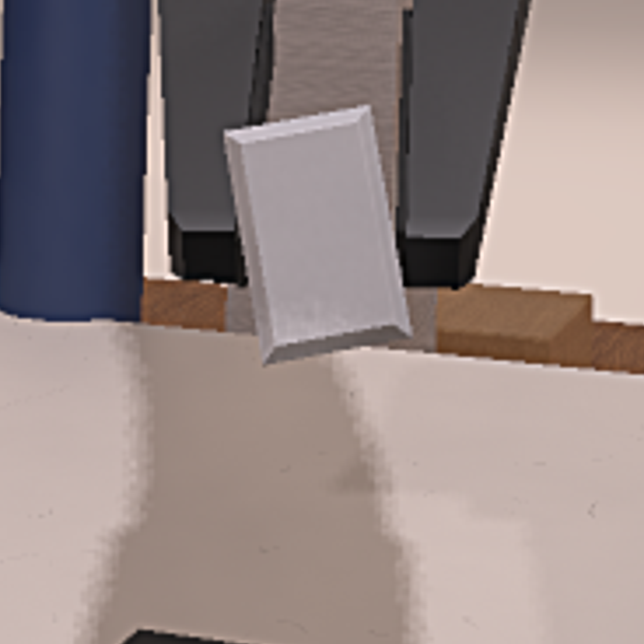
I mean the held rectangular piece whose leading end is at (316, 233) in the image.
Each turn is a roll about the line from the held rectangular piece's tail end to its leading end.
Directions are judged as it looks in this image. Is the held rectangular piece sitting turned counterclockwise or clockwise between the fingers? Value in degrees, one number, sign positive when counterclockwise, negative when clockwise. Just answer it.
12
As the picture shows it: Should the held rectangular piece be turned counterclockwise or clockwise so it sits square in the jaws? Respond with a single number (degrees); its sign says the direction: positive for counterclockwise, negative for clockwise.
-12
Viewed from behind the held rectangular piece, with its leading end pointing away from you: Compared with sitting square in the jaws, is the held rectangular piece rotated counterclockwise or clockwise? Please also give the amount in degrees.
Clockwise, 12°
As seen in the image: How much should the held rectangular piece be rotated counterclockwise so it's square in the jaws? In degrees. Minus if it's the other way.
-12
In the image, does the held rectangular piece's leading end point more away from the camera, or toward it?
Toward
